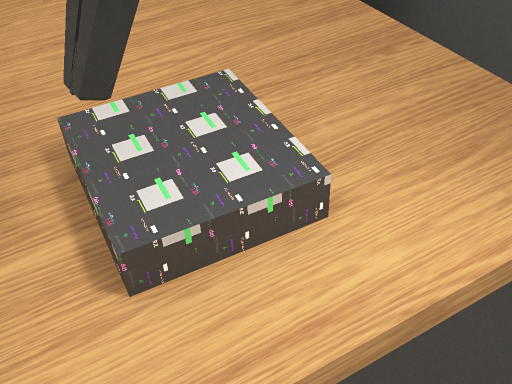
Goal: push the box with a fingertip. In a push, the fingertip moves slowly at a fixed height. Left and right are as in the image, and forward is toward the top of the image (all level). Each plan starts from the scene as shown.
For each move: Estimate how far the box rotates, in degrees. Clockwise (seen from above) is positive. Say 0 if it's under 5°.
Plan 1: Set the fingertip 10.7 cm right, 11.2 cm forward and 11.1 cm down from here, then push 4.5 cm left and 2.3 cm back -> 0
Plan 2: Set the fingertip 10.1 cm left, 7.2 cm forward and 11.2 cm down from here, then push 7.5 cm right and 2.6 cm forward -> 19
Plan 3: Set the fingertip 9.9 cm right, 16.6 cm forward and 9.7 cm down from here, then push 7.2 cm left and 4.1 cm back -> -19
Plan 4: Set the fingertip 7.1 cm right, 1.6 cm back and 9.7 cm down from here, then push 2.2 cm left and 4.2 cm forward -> 0
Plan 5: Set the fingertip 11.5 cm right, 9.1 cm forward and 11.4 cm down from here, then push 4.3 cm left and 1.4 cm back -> 0
